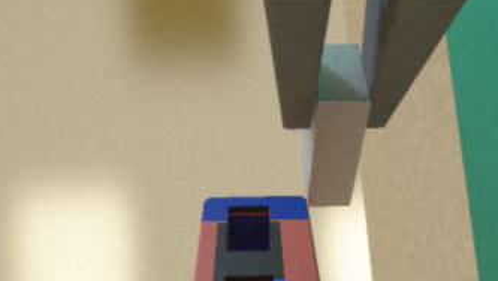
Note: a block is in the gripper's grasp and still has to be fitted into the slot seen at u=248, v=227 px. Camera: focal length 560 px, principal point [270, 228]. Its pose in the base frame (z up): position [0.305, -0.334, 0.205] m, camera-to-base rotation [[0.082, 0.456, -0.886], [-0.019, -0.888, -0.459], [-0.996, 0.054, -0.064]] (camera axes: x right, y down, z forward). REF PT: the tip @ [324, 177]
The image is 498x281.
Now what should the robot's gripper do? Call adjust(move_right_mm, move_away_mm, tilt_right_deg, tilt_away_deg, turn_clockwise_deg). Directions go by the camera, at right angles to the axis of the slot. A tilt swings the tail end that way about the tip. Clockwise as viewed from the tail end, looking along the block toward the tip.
adjust(-21.4, -9.2, -2, 17, 0)
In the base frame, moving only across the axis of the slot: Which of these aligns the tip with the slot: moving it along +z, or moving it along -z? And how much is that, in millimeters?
22.3 mm +z
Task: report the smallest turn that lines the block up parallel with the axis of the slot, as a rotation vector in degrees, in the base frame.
[0, 0, 18]
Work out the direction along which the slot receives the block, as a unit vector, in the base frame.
[-0.13, -0.99, 0.01]
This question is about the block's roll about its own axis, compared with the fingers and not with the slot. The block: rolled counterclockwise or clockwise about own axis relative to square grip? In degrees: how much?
0°
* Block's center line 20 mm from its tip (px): [332, 123]
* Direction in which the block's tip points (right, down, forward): [-0.02, 0.61, 0.79]
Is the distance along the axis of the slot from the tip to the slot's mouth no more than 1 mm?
No
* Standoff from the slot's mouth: 11.3 mm
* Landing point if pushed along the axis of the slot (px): [322, 210]
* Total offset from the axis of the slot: 23.2 mm
